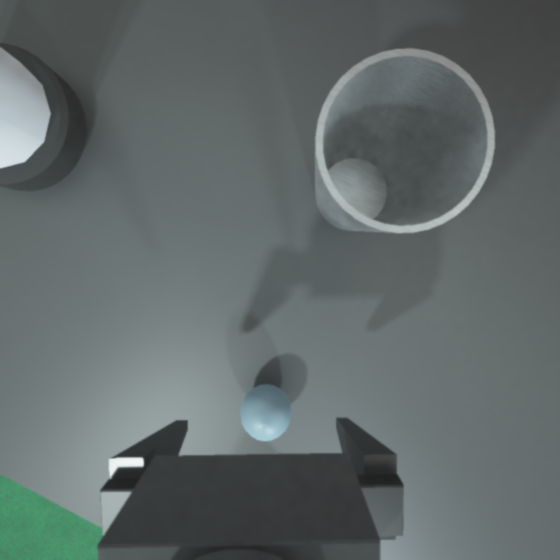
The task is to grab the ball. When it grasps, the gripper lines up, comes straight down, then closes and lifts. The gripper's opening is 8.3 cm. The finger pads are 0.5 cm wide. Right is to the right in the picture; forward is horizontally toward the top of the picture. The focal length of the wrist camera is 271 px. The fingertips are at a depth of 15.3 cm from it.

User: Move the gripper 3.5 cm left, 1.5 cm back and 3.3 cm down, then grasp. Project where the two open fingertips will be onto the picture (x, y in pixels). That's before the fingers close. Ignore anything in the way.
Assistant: (152, 416) and (274, 414)

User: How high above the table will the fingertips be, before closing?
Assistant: 2.0 cm

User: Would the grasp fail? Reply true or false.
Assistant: true
